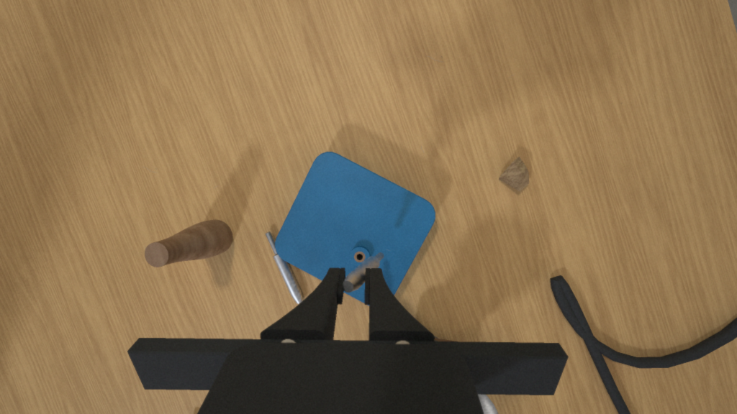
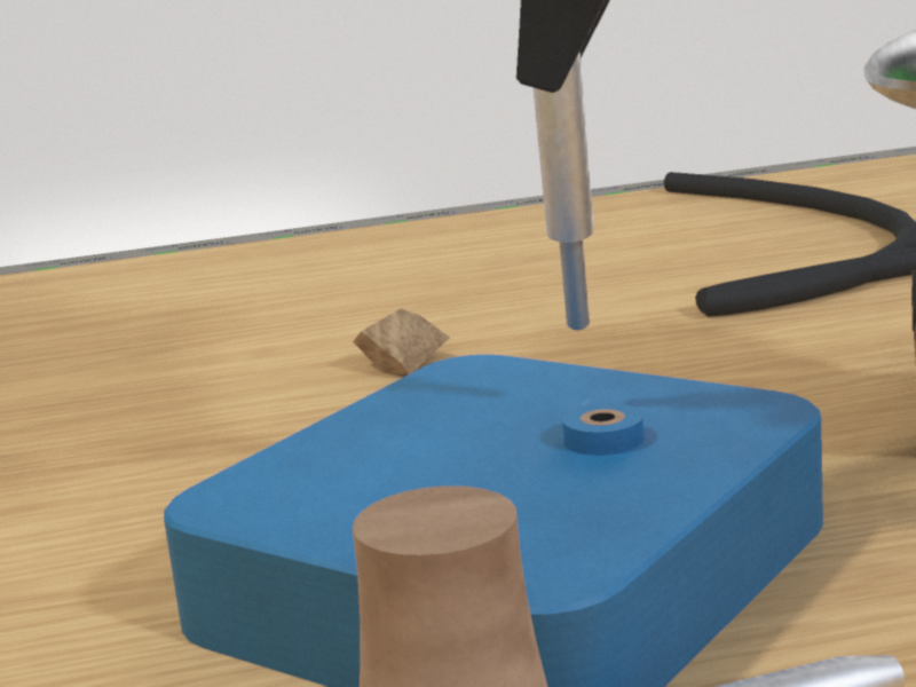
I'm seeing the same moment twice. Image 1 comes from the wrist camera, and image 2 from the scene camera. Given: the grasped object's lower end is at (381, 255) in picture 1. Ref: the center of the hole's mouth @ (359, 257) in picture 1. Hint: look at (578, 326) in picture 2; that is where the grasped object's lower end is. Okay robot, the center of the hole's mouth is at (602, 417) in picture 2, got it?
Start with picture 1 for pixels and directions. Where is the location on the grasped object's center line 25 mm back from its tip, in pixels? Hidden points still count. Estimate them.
(369, 266)
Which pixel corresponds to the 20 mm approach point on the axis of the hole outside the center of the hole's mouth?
(356, 265)
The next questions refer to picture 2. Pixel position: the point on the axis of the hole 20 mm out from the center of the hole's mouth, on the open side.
(595, 300)
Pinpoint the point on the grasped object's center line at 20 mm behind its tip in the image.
(569, 221)
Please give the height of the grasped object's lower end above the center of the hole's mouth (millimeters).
11.4
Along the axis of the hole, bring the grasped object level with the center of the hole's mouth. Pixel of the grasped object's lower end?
(582, 388)
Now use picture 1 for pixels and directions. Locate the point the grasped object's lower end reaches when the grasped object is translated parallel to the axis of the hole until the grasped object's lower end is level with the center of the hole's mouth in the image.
(381, 251)
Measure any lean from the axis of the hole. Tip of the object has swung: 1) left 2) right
2
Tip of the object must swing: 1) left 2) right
1
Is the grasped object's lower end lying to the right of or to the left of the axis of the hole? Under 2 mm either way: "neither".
right
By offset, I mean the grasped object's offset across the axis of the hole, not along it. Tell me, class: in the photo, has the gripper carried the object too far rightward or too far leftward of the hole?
It has carried it too far rightward.
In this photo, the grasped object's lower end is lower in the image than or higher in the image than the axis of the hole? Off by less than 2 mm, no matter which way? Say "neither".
higher
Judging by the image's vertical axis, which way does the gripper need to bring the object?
Down
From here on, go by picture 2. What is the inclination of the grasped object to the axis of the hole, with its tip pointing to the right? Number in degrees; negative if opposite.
1
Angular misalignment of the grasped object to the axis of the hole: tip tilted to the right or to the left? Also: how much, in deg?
1 deg right
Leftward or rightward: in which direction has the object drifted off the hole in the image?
Leftward
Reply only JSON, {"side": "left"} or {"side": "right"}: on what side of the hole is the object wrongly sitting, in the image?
{"side": "left"}
